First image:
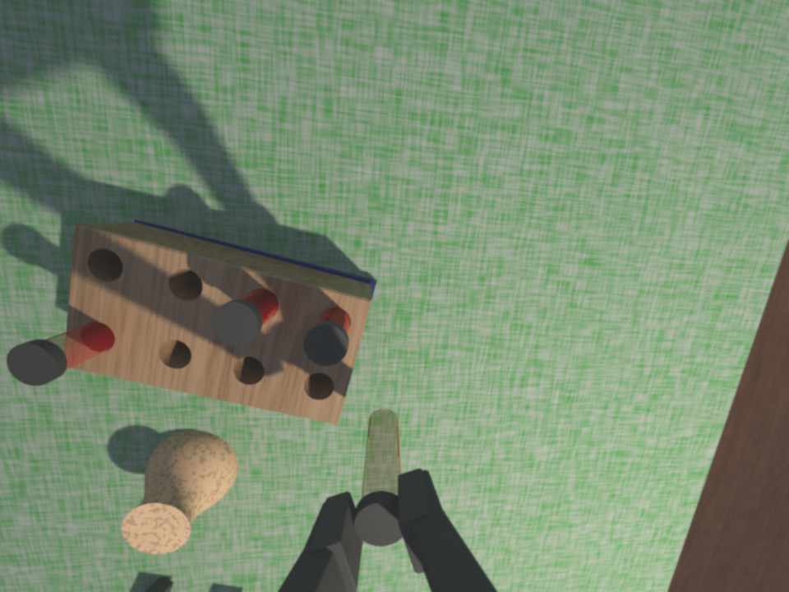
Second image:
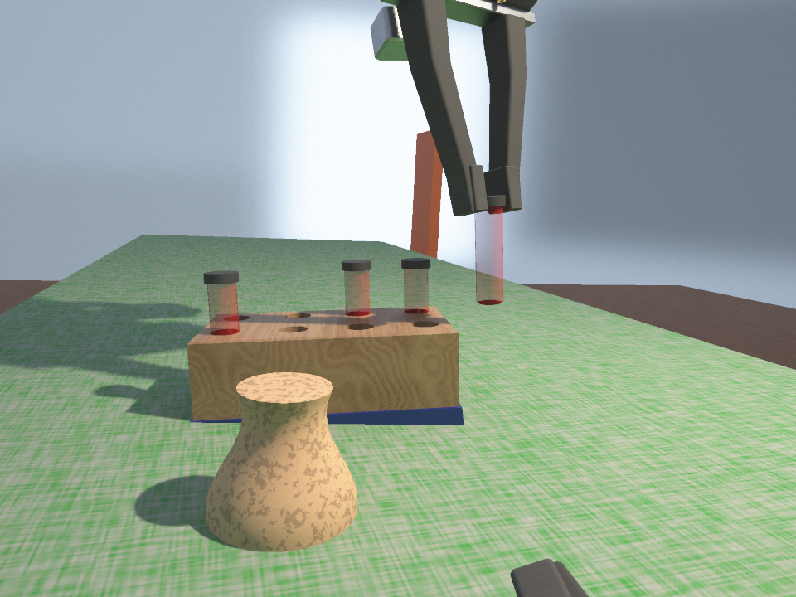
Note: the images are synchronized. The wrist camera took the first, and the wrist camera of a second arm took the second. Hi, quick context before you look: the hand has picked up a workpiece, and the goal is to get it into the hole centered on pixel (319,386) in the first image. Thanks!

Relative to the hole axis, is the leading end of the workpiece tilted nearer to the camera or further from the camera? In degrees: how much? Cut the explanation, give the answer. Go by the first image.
nearer, 1.5°
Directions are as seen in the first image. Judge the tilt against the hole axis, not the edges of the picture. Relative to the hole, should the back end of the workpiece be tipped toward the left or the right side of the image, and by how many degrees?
Toward the right side, 2.1 degrees
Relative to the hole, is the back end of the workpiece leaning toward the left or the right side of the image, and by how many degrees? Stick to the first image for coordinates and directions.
Toward the left side, 2.1 degrees
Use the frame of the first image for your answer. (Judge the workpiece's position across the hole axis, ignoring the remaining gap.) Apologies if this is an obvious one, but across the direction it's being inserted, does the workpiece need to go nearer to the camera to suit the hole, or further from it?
nearer
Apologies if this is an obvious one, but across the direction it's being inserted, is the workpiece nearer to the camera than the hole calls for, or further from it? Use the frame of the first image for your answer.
further
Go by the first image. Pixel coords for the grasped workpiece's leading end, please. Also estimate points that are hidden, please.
(383, 420)
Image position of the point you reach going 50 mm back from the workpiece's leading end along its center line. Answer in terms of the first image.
(381, 503)
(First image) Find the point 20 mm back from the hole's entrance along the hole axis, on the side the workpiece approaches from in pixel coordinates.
(312, 407)
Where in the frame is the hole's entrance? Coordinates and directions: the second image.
(425, 324)
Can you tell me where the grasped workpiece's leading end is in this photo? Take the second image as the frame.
(489, 302)
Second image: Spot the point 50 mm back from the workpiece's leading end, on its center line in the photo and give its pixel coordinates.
(488, 212)
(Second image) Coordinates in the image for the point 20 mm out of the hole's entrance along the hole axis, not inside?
(424, 289)
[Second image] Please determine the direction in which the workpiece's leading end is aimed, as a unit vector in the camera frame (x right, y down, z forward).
[0.05, 0.98, 0.21]
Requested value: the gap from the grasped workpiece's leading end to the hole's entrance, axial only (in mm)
11.9 mm
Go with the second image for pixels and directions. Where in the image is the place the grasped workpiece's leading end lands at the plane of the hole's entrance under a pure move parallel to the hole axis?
(489, 323)
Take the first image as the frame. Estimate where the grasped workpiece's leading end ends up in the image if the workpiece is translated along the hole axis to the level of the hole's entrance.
(383, 408)
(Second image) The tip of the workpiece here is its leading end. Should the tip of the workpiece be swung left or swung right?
It should be swung left.
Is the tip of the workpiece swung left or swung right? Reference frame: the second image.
It's swung right.
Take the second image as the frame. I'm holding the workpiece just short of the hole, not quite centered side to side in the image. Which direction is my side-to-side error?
Rightward.
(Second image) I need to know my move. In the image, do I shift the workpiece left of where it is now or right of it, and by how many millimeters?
Left of it, 36.3 mm
